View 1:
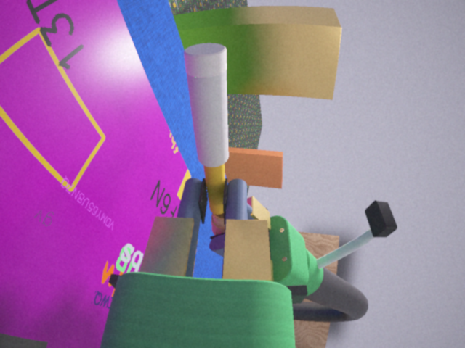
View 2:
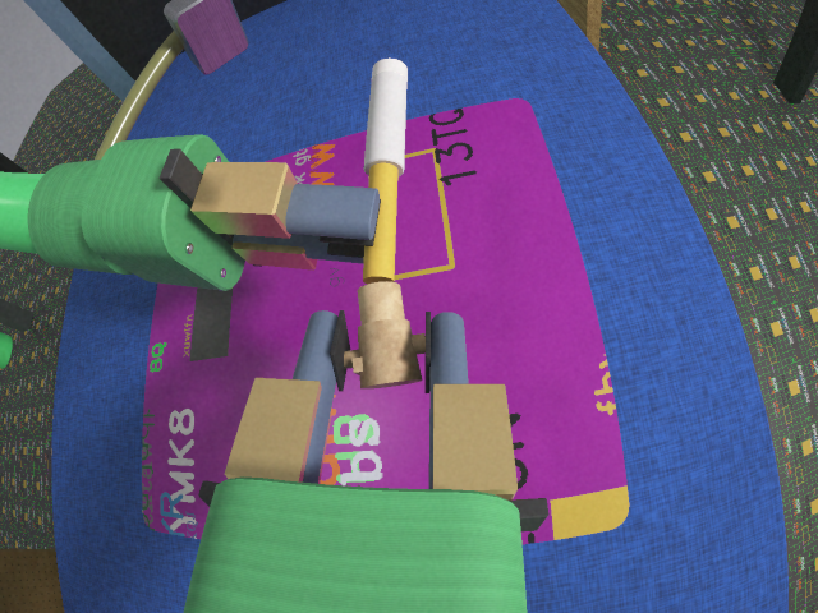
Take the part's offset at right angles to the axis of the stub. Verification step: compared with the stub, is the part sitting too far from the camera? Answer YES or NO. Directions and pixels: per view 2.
NO
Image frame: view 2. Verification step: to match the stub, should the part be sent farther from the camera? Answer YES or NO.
YES
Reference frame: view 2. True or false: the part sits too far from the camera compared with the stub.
False
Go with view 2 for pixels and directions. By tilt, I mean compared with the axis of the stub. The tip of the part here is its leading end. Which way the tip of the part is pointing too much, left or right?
It points too much to the left.
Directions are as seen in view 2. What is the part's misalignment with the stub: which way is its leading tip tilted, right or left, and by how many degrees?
Left, 9 degrees
